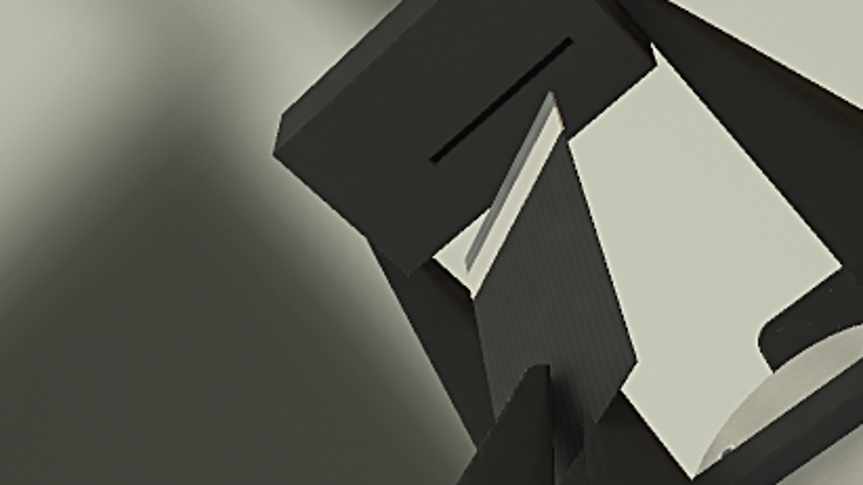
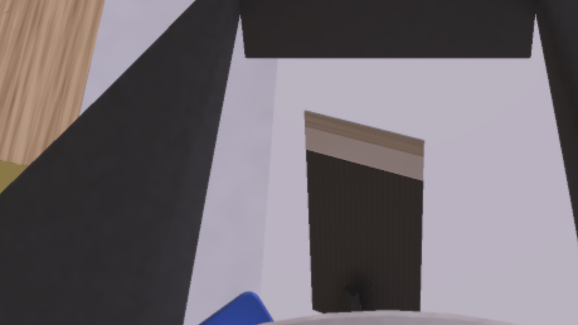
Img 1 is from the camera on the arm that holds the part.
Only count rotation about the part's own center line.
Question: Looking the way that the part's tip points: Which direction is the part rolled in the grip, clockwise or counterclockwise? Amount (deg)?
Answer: clockwise, 29°
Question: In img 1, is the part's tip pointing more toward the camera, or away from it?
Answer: away
